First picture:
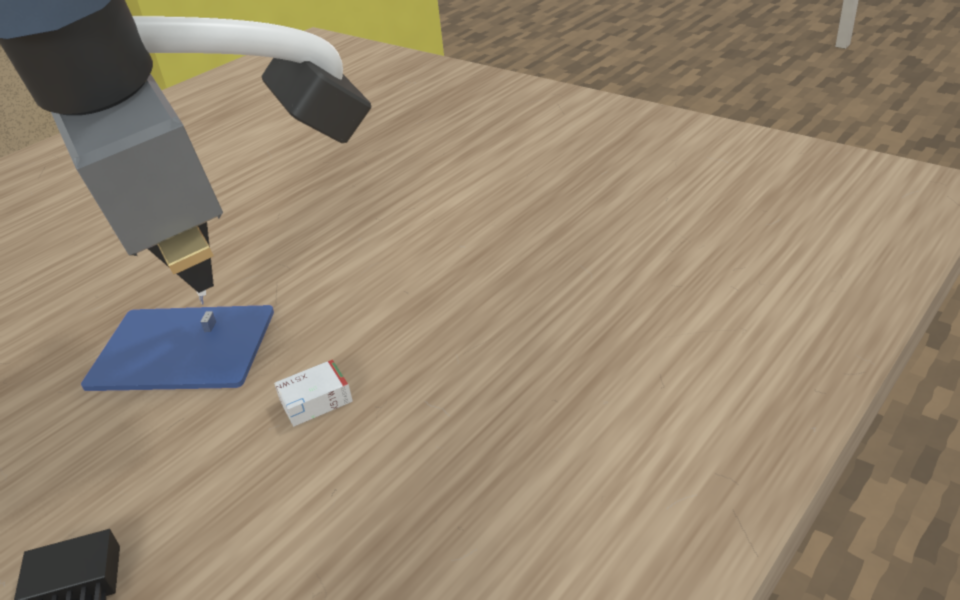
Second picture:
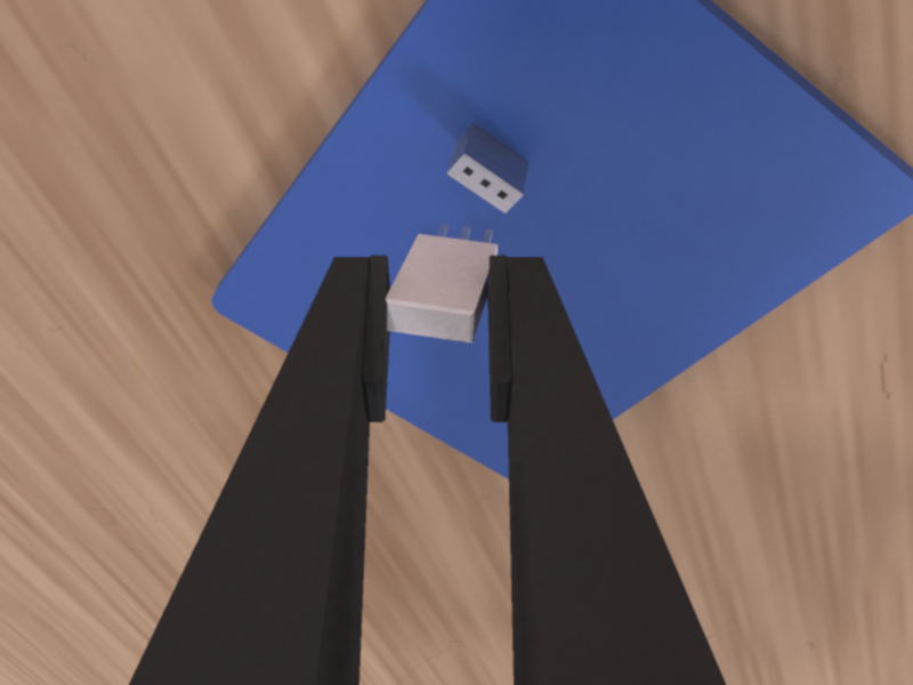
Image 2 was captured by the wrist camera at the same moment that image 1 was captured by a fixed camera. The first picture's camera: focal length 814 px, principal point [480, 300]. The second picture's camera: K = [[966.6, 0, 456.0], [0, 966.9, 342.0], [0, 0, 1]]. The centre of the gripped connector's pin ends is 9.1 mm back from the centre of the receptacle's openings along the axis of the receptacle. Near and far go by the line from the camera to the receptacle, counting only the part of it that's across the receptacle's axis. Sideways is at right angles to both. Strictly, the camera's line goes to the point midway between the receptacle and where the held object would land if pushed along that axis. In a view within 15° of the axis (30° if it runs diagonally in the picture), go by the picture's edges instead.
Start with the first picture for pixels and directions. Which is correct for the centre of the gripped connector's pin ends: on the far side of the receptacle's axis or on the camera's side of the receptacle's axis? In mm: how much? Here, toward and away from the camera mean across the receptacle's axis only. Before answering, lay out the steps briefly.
The first picture: leading end at [201, 302], receptacle at [206, 316]
The second picture: leading end at [467, 229], receptacle at [485, 184]
Let g be the gap along the axis, d the offset away from the first picture's camera, and s the offset to the right in the first picture
s ≈ 0.1 mm
In the first picture it looks 8.0 mm out along the axis: 0.83 g + 0.56 d = 8.0
In the second picture it looks -0.7 mm across the axis (right is positive): -1.0 d - 0.09 s = -0.7
Solving: g = 9.2 mm, d = 0.7 mm
Answer: far side, 0.7 mm

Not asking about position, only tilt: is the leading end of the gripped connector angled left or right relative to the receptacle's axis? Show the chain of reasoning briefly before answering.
Leading end at [201, 302]
10 mm back along its center line: [199, 284]
If it were straight, that would be at [195, 286]
The difference has a component of 4.5 px right
At about 2.09 px/mm, that's 4.5 / 2.09 = 2.2 mm
Its tail end leans asin(2.2 / 10) = 13° that way, so its leading end points left
Answer: left

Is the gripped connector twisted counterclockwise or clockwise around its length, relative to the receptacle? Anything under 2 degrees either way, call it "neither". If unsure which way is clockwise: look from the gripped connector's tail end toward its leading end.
counterclockwise

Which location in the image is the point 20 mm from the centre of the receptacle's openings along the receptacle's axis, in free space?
[195, 285]

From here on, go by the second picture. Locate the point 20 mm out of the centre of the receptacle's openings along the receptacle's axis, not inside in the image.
[457, 296]

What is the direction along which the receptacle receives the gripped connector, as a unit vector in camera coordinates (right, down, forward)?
[0.17, -0.70, 0.69]

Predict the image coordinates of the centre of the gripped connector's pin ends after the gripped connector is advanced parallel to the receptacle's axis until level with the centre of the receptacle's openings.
[479, 182]

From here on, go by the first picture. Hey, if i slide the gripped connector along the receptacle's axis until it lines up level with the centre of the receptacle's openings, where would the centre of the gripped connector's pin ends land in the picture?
[206, 315]

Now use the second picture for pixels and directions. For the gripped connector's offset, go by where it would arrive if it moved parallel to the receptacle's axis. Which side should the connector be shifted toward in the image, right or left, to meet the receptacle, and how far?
Right, 0.7 mm

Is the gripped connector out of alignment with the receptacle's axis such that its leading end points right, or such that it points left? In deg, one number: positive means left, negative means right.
-4

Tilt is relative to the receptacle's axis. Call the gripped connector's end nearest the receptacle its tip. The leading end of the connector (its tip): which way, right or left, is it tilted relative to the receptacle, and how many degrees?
Right, 4°

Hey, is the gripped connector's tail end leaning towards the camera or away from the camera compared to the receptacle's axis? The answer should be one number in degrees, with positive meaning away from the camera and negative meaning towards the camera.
-12
